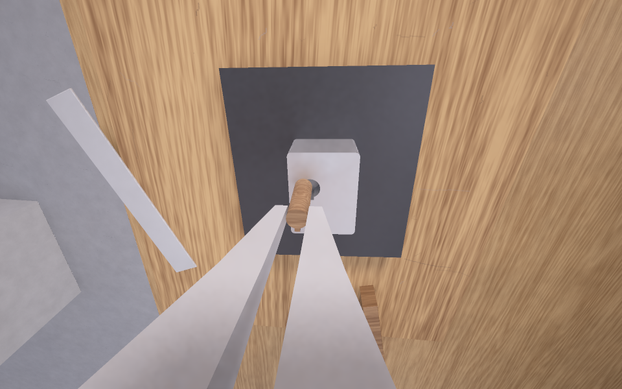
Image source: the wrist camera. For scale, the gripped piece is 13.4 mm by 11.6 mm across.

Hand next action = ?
Move the gripped piece 5 mm to the right. Then push it straight in.
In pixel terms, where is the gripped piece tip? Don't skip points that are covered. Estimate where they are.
(303, 186)
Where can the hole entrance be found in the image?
(310, 188)
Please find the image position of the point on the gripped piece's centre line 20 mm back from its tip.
(300, 200)
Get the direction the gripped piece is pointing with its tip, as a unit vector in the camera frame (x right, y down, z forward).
[0.06, -0.44, 0.90]
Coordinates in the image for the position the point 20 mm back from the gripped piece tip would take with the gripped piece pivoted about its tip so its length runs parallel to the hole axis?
(300, 200)
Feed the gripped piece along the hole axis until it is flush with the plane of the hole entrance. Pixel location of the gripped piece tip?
(303, 186)
